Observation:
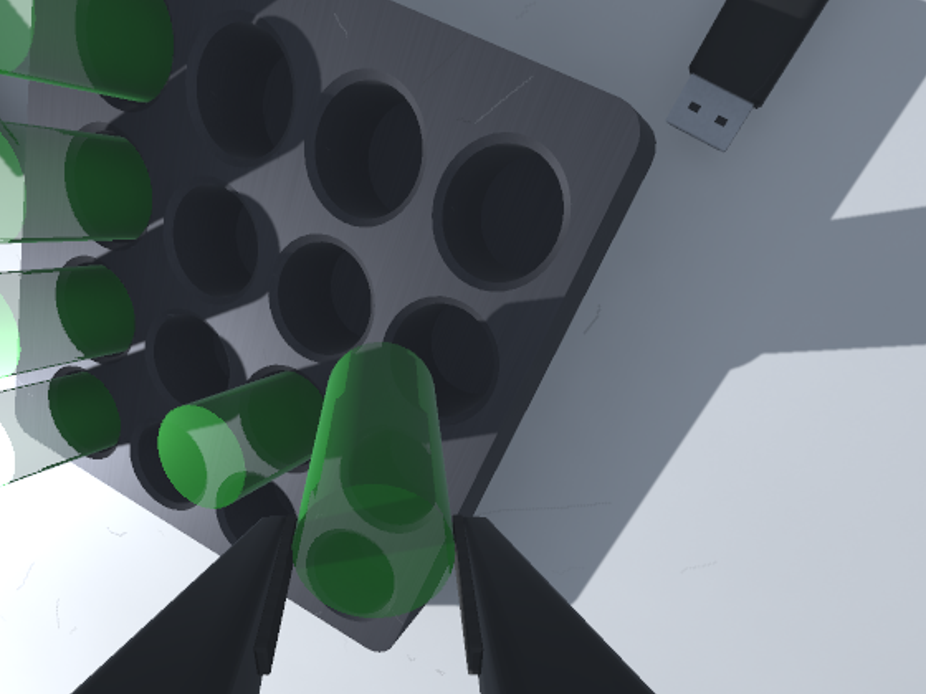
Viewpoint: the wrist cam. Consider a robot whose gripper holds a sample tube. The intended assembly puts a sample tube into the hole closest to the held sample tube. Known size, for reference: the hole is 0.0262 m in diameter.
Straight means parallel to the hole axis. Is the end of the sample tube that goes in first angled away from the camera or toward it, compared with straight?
away

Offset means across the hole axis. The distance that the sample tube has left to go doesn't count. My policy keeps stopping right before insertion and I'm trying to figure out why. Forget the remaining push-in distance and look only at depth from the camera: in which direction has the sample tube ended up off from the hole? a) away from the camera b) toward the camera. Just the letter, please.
a

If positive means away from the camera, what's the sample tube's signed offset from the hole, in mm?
+10.2 mm

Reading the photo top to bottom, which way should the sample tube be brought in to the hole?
Toward the top

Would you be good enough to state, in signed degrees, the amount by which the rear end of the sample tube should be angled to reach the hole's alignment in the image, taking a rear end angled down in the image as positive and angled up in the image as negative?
-18.7°

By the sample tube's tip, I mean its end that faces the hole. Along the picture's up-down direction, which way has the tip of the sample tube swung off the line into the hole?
Upward
